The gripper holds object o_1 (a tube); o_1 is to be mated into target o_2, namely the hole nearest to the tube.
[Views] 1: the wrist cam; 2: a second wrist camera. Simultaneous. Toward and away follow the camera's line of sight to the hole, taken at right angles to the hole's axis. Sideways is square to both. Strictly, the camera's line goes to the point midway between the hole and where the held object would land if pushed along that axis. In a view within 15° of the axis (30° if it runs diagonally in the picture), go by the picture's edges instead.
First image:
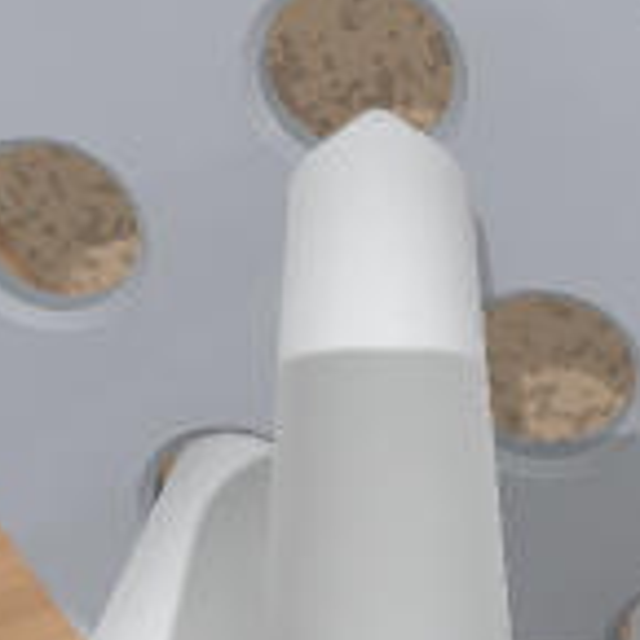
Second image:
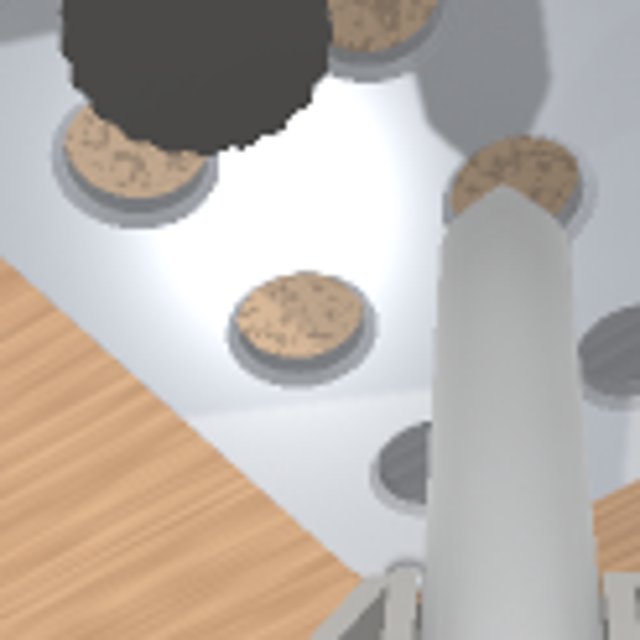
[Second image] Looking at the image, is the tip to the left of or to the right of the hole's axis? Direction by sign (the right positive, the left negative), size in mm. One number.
-1.7

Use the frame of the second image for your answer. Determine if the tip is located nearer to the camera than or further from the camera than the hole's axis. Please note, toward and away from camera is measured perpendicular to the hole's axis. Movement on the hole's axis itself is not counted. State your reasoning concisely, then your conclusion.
The second image: tip at (503, 199), hole at (519, 200)
The first image: tip at (377, 127), hole at (352, 79)
Let g be the gap along the axis, d the offset away from the second image's camera, and s the offset to the right in the second image
s ≈ -1.7 mm
In the second image it looks -0.8 mm out along the axis: 0.6 g + 0.8 d + 0.01 s = -0.8
In the first image it looks 2.6 mm out along the axis: 0.4 g - 0.71 d + 0.58 s = 2.6
Solving: g = 3.1 mm, d = -3.3 mm
Final answer: Nearer

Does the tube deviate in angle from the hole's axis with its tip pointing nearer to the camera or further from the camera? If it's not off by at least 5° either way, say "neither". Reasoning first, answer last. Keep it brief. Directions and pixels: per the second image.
Tip at (503, 199)
50 mm back along its center line: (508, 479)
If it were straight, that would be at (604, 519)
The difference has a component of 57.8 px nearer to the camera
At about 7.73 px/mm, that's 57.8 / 7.73 = 7.5 mm
Its rear end leans asin(7.5 / 50) = 9° that way, so its tip points further from the camera
Final answer: Further
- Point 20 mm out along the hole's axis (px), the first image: (304, 180)
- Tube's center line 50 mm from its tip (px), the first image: (384, 530)
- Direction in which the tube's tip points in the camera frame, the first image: [0.04, -0.58, 0.82]
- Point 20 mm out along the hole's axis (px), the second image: (555, 307)
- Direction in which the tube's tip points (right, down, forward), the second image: [0.04, -0.58, 0.82]
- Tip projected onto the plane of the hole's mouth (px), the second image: (498, 183)
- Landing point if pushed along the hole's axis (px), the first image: (383, 113)
